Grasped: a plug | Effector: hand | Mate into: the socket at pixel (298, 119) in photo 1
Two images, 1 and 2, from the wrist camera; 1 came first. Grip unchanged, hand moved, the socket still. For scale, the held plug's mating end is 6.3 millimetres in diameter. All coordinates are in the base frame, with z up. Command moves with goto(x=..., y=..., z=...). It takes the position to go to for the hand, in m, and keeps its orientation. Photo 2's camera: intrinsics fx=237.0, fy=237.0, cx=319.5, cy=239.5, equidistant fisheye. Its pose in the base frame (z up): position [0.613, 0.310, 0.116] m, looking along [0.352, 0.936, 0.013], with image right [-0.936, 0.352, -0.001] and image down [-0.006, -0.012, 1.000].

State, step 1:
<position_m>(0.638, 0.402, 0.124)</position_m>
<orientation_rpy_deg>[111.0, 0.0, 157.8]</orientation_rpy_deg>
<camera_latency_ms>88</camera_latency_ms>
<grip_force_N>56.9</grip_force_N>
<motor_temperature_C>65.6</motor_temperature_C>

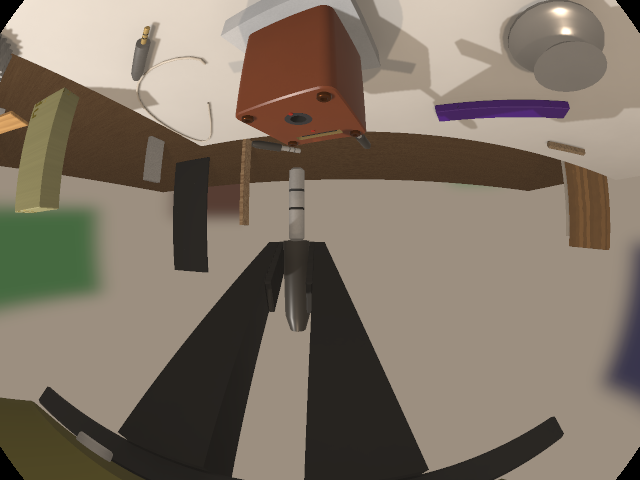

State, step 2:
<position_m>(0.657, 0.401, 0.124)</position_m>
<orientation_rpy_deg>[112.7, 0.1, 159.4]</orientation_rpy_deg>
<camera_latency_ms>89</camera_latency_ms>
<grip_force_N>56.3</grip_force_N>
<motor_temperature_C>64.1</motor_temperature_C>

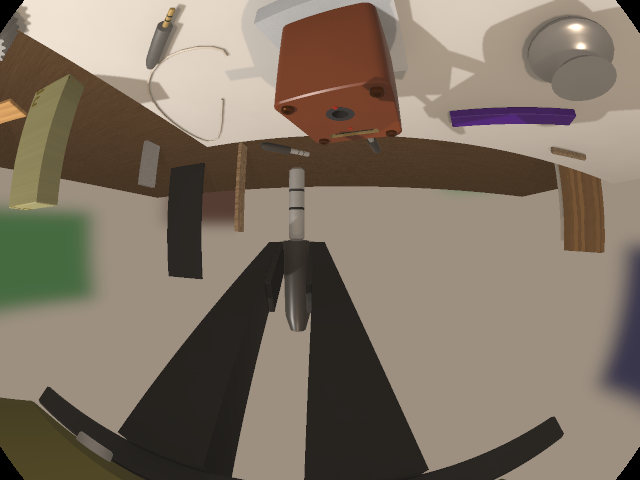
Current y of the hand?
0.401 m
